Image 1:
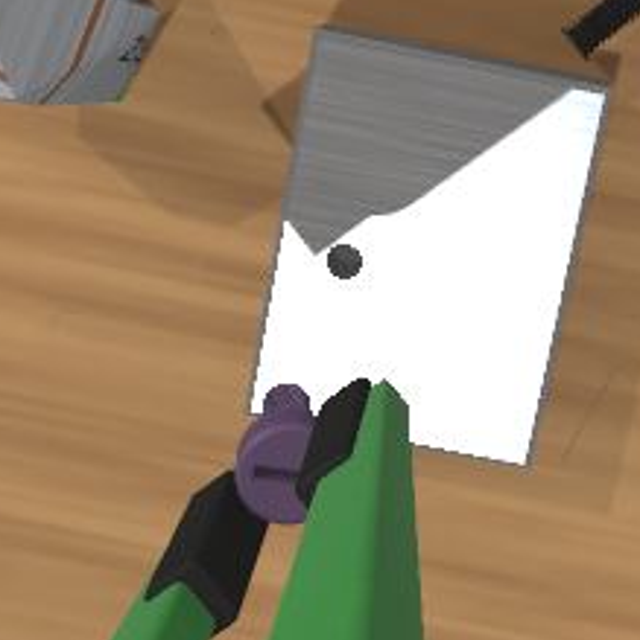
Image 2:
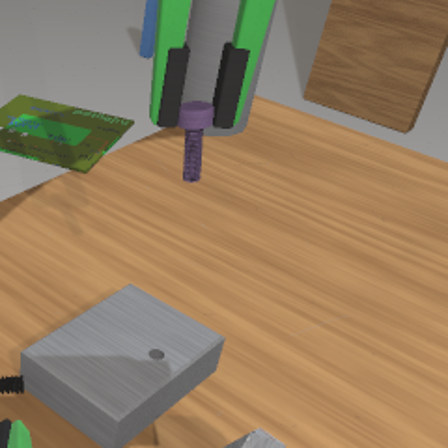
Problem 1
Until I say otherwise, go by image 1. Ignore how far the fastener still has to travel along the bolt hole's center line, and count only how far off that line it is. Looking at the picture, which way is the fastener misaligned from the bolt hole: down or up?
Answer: Down
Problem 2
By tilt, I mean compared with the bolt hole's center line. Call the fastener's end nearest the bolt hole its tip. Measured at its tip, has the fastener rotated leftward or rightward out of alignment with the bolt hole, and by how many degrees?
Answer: Leftward, 8.8°
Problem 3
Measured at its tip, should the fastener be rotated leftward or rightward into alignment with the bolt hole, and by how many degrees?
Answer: Rightward, 8.8°
